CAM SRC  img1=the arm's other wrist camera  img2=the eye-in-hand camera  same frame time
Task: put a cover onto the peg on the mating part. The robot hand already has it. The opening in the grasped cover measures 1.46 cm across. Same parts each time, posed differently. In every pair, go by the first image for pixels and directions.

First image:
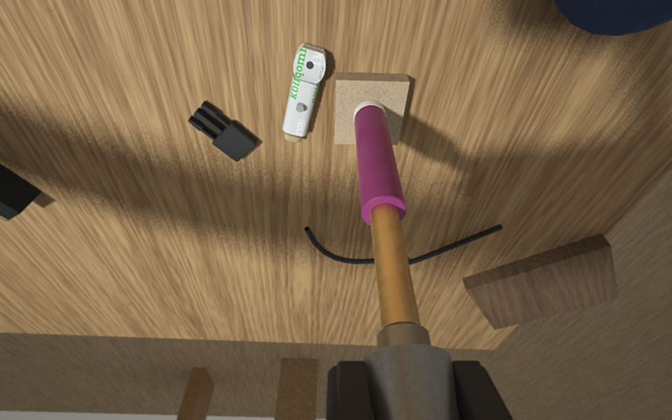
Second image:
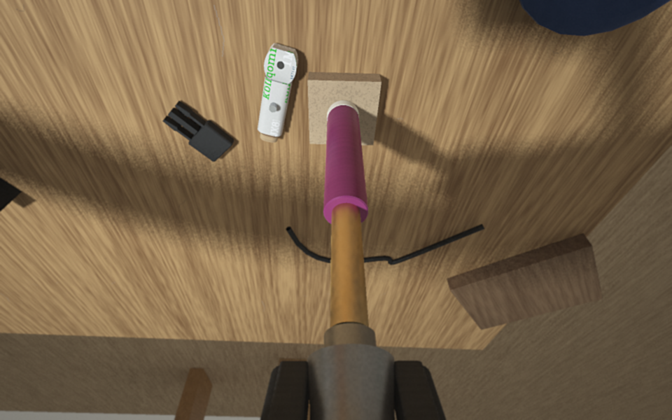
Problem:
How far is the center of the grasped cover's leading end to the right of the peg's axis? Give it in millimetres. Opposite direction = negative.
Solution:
0.0

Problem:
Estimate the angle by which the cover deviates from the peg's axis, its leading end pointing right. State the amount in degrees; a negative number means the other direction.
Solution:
0.0

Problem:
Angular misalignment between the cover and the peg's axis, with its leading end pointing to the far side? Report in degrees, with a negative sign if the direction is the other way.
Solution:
0.0

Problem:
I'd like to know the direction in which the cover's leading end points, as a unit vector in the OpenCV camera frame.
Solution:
[0.00, -0.70, 0.72]

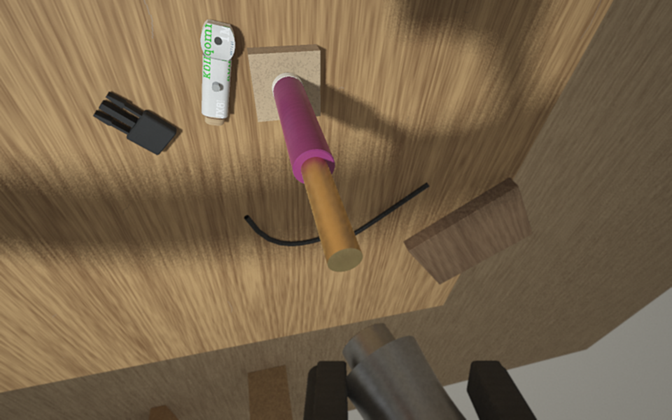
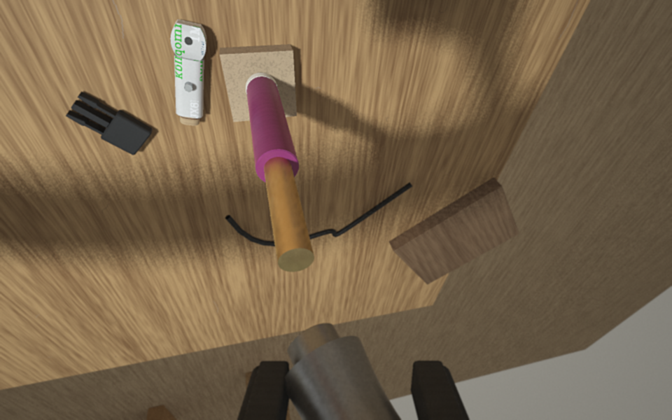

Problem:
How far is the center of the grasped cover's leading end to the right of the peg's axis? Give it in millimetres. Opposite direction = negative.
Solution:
-2.3

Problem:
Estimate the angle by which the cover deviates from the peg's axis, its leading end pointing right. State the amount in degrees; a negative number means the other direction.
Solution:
-14.4

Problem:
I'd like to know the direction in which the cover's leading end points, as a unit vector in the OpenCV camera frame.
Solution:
[-0.48, -0.61, 0.63]

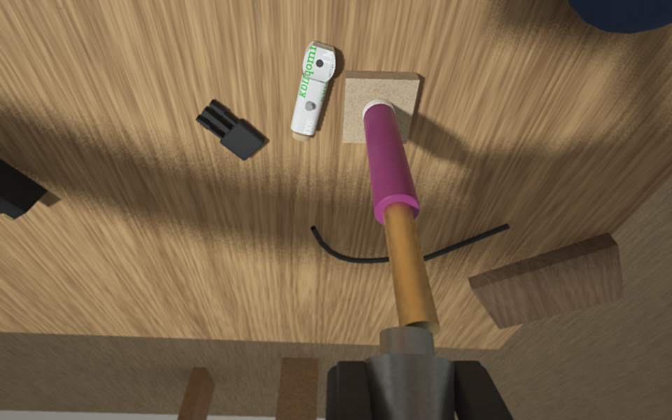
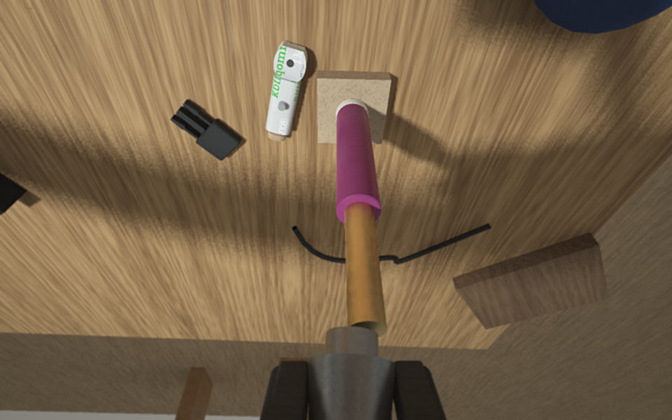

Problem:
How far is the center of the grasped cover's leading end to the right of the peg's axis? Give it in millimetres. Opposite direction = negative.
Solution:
-5.0

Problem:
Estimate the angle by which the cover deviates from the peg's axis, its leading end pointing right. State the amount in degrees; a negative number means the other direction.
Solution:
5.5

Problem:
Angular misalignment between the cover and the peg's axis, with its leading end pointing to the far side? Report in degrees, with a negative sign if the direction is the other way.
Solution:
-9.4

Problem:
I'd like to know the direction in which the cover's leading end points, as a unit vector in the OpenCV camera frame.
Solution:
[0.06, -0.82, 0.58]
